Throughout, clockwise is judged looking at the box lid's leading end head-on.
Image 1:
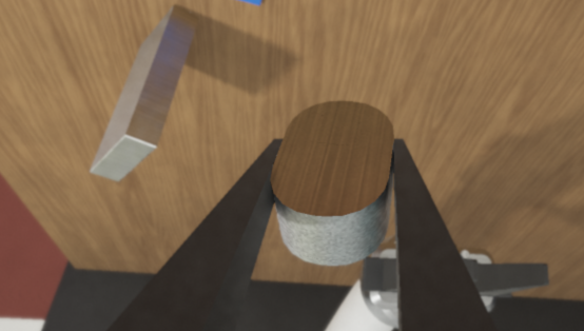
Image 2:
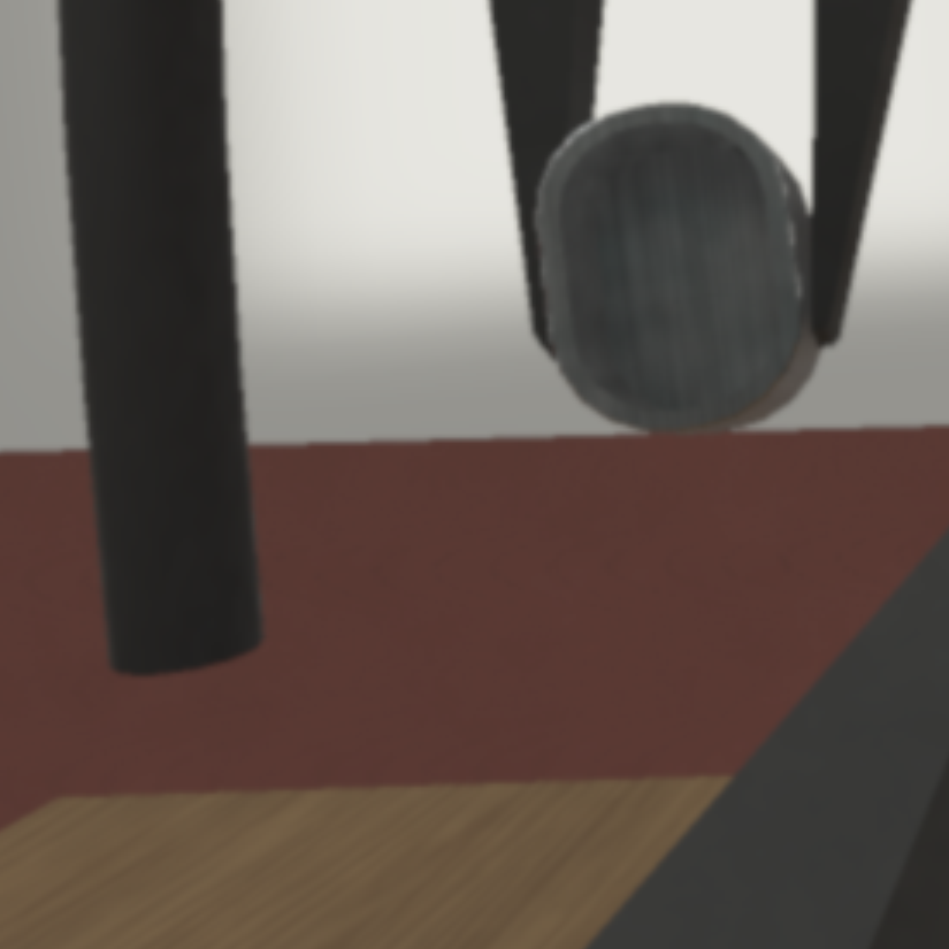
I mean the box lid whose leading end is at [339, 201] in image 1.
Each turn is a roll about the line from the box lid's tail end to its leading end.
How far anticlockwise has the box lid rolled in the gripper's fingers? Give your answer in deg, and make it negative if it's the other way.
6

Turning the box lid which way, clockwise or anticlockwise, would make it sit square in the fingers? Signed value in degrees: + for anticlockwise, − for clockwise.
-6
